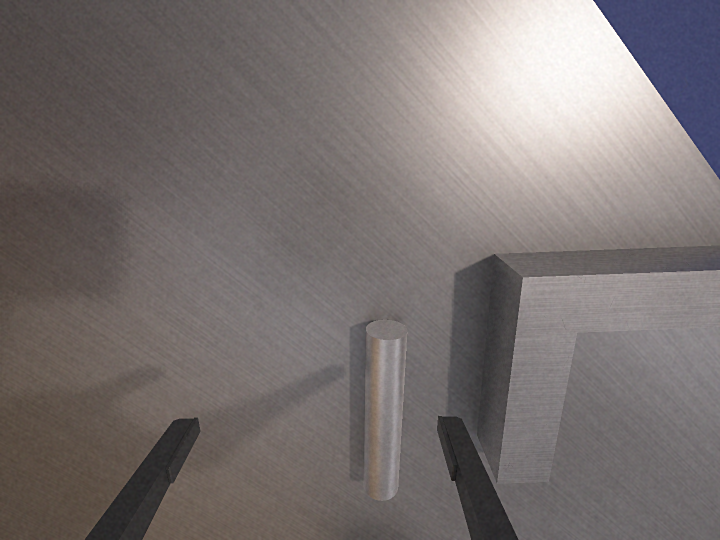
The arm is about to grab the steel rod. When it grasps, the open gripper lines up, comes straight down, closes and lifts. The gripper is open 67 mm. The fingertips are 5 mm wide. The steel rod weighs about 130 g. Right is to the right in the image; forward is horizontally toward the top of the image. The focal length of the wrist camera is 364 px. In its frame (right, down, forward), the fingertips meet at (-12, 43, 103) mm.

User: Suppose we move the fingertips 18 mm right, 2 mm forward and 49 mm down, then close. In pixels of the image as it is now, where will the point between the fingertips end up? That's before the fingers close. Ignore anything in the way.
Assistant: (374, 330)

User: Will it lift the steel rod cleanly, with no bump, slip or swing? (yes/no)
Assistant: yes

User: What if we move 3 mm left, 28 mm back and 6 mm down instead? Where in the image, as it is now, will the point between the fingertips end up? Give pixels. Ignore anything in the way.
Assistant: (314, 479)

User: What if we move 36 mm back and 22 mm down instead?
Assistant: (328, 456)

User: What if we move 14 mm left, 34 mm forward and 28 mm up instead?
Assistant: (217, 386)

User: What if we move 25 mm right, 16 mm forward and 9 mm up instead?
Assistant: (414, 394)

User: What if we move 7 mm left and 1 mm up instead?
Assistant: (294, 427)

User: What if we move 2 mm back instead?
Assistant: (319, 427)

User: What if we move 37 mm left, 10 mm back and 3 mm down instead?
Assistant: (196, 443)
